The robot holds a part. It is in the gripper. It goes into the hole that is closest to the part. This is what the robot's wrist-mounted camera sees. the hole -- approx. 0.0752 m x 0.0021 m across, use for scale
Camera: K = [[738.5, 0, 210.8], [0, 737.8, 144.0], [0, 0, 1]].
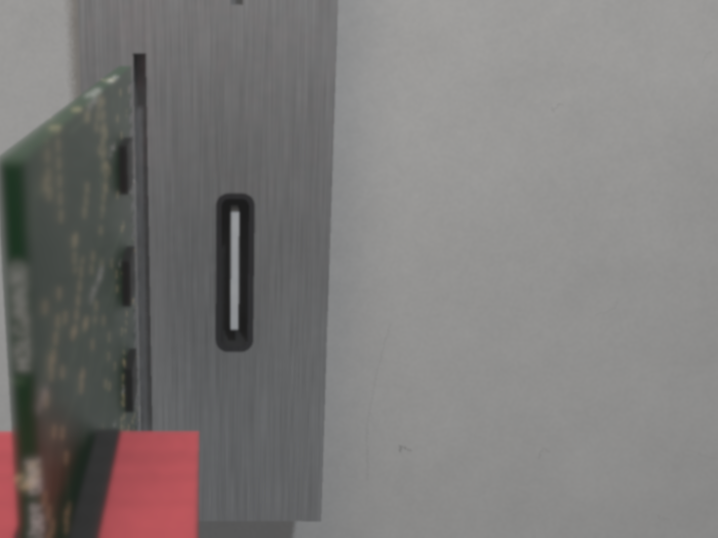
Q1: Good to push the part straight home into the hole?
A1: Yes. It's lined up and straight, so push it straight in.
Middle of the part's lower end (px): [131, 325]
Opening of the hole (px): [143, 274]
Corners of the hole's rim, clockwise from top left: [133, 60], [146, 60], [153, 465], [141, 465]
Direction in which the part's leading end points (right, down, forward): [0.00, -0.20, 0.98]
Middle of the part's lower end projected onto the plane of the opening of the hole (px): [144, 273]
